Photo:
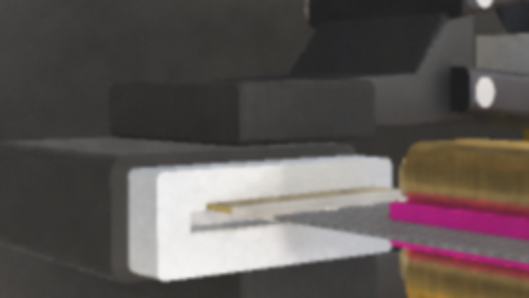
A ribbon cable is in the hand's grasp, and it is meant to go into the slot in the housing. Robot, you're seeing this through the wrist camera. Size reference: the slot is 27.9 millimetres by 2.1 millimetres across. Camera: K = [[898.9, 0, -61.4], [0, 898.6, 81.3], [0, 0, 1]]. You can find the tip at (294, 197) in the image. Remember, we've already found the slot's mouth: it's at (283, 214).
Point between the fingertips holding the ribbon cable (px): (428, 218)
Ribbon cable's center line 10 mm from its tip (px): (366, 207)
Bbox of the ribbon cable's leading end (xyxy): [208, 186, 371, 209]
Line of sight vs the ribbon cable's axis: 47°
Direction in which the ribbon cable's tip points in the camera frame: [-0.42, 0.01, 0.91]
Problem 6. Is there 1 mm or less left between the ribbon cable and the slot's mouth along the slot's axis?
Yes
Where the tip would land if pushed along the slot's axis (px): (290, 196)
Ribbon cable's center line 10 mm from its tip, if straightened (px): (367, 207)
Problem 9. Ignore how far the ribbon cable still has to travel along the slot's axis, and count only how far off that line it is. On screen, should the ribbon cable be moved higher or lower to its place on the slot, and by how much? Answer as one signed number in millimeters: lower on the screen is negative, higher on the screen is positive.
-2.2 mm
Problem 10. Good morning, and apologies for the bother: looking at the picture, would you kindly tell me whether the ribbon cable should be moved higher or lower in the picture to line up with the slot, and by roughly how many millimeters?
Lower, by 2.2 mm
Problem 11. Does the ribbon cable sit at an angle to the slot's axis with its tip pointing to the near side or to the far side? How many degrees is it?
Far side, 1°
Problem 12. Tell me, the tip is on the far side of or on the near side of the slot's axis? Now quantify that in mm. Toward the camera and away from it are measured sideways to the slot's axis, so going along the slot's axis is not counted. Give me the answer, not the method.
Far side, 0.8 mm
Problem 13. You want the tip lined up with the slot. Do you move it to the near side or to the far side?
Near side
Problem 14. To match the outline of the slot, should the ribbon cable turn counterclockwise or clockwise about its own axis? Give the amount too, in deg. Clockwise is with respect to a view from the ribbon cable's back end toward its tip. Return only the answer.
Clockwise, 1°
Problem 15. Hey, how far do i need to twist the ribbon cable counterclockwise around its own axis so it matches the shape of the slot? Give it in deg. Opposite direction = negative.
-1
